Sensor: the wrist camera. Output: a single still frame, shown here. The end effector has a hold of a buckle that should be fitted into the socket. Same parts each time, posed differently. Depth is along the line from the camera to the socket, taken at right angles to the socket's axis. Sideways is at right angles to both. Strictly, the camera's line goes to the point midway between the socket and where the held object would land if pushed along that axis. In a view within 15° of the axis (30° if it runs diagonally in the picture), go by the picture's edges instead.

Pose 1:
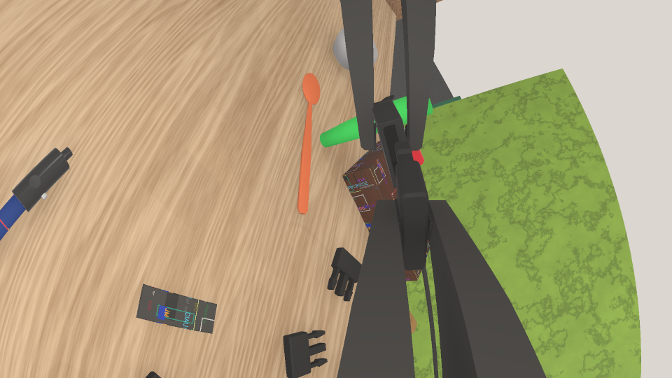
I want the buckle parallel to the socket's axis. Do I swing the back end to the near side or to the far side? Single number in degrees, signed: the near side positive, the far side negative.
-4
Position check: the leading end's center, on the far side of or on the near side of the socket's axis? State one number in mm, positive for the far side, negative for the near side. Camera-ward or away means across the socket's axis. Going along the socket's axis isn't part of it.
0.1
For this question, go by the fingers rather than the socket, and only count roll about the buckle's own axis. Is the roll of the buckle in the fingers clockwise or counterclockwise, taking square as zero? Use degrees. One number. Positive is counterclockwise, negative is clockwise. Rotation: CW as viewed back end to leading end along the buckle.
6

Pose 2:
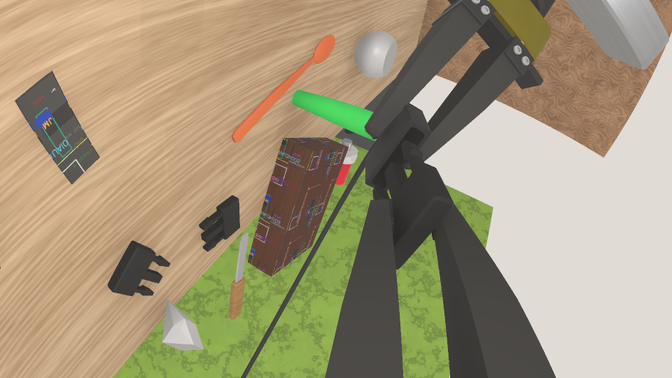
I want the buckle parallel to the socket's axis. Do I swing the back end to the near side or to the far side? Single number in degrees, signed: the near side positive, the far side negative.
3
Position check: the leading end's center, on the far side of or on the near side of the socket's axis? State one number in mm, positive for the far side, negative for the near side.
2.5
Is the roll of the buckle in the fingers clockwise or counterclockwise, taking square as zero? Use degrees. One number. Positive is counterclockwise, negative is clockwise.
-27
